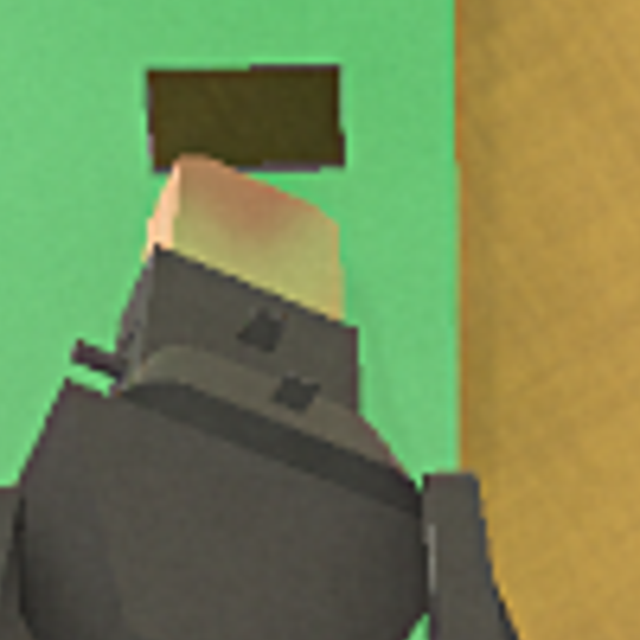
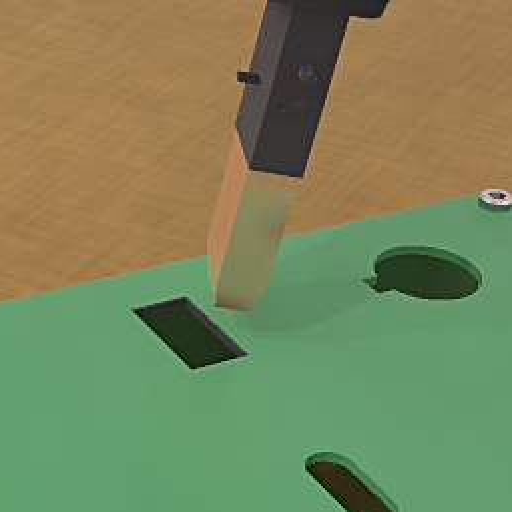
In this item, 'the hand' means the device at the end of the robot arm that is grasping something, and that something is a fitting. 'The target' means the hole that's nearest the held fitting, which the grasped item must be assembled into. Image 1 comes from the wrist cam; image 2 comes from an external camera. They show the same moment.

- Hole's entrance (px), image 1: (244, 119)
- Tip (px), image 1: (245, 202)
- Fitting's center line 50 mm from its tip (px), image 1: (231, 487)
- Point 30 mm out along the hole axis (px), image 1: (229, 210)
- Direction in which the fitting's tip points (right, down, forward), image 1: [-0.03, -0.58, 0.81]
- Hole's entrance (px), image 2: (189, 331)
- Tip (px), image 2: (228, 292)
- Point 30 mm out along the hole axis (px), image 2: (210, 158)
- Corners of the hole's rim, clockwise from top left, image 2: (133, 309), (185, 297), (246, 354), (192, 368)
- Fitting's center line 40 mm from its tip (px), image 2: (296, 44)
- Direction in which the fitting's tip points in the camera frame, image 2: [-0.15, 0.82, 0.55]
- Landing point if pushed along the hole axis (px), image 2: (224, 322)
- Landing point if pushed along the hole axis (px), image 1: (247, 186)
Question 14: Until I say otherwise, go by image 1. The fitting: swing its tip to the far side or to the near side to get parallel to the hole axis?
Far side
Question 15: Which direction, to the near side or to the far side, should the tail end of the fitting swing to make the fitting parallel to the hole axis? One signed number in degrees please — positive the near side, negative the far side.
9
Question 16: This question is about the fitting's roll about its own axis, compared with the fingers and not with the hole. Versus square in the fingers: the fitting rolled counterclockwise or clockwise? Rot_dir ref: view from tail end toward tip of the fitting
Clockwise
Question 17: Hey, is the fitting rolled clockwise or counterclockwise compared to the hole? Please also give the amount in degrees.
Clockwise, 27 deg
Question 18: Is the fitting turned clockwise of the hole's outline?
Yes.
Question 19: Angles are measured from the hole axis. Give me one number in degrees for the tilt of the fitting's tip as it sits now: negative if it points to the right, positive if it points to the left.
+3°
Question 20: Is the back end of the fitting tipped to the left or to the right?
right
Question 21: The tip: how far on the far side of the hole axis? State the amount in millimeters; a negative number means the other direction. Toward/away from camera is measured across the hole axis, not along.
6.4
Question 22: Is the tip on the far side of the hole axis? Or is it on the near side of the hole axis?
Far side
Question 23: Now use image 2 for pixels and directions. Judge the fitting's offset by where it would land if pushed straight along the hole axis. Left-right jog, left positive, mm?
5.4 mm
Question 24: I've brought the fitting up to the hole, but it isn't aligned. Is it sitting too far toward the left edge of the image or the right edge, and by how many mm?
The right edge, 5.4 mm
